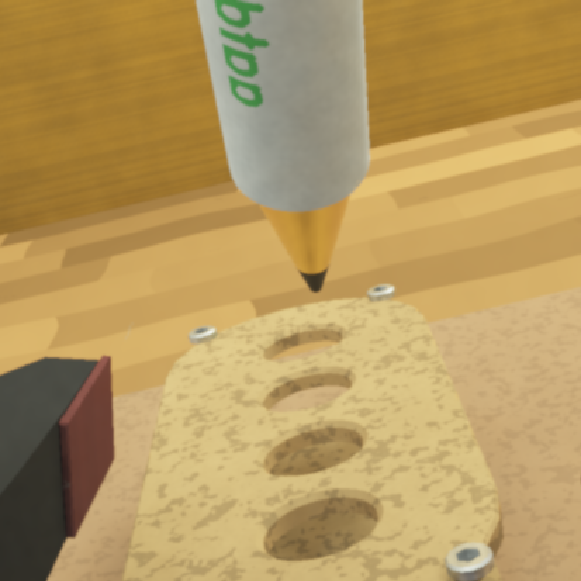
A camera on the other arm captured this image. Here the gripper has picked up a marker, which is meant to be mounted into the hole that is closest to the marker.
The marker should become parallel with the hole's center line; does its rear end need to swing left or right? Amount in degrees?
Left, 4°
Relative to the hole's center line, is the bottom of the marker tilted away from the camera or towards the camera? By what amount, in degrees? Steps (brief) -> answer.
If it were straight, the marker would be seen about 72° from end-on
It's seen about 39° from end-on
Its rear end leans 72 - 39 = 33° towards the camera, so its bottom points away from the camera
=> Away, 33°
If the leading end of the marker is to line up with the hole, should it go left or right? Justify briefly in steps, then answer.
Bottom at (315, 287), hole at (319, 522)
Gap along the axis ≈ 25.4 mm
Pushed straight in, it lands at (368, 497)
Its miss has a component of 54.4 px right
Scale that way ≈ 9.04 px/mm
Offset = 54.4 / 9.04 = 6.0 mm
=> Left
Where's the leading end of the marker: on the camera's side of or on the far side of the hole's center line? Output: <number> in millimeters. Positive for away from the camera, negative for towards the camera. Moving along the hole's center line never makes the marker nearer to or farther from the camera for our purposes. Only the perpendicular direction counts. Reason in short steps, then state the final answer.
Bottom at (315, 287), hole at (319, 522)
Gap along the axis ≈ 25.4 mm
Pushed straight in, it lands at (368, 497)
Its miss has a component of 11.5 px away from the camera
Scale that way ≈ 4.41 px/mm
Offset = 11.5 / 4.41 = 2.6 mm
=> 2.6
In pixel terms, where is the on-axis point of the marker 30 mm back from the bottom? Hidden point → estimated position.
(286, 54)
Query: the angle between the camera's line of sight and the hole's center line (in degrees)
60°
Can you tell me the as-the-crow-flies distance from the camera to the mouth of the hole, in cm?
12.0 cm
